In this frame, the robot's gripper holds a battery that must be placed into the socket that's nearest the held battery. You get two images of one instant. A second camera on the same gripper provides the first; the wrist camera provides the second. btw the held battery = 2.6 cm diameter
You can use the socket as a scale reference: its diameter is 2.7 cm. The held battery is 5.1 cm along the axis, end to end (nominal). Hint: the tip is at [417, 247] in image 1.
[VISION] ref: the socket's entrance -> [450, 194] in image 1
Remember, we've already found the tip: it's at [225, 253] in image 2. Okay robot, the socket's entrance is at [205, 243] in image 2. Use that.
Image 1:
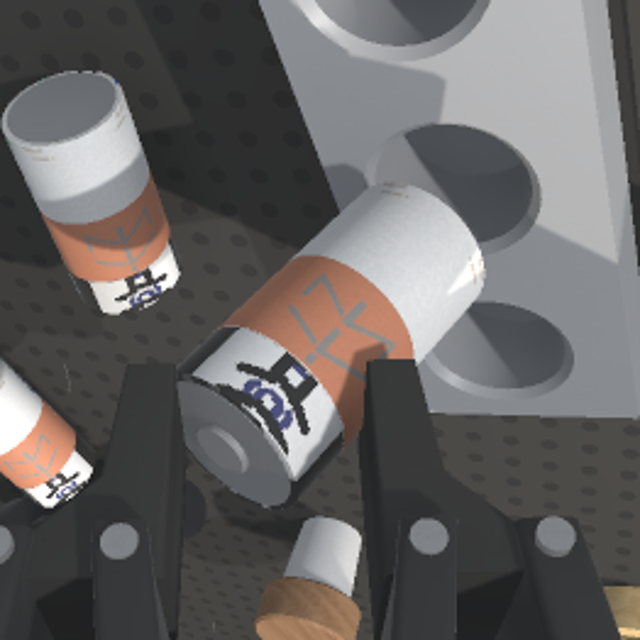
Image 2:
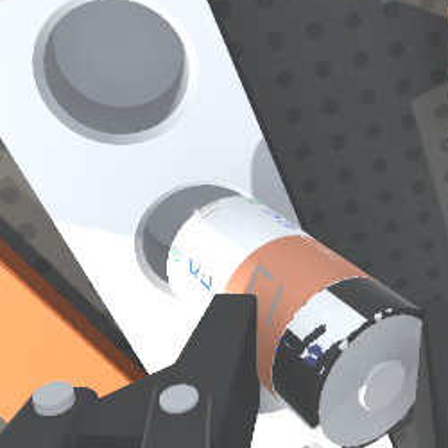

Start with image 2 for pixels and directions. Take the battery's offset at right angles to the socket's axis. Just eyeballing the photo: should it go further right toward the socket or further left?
It should go further left.

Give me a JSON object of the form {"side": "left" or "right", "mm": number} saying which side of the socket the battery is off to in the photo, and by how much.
{"side": "right", "mm": 4}

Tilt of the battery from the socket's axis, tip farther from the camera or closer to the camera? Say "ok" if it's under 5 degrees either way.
ok

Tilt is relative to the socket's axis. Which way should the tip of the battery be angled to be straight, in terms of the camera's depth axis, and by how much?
Away from the camera, 3.5°

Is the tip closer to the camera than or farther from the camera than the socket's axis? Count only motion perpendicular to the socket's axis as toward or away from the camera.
Closer

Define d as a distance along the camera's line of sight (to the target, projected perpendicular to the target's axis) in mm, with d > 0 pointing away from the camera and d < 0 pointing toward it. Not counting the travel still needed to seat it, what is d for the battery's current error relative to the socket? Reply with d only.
-2

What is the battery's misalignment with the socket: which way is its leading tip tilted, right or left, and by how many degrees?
Left, 21.8 degrees

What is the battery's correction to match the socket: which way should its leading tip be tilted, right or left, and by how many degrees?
Right, 21.8 degrees
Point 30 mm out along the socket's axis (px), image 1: [415, 324]
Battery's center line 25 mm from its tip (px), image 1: [328, 338]
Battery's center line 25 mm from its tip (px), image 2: [291, 308]
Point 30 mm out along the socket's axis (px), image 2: [220, 318]
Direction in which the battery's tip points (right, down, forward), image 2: [-0.62, -0.35, 0.70]
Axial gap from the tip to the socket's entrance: 11 mm
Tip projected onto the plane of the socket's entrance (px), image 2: [219, 230]
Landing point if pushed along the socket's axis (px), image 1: [429, 203]

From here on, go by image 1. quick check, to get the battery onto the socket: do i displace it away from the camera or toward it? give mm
toward the camera, 3 mm

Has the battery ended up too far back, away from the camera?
Yes
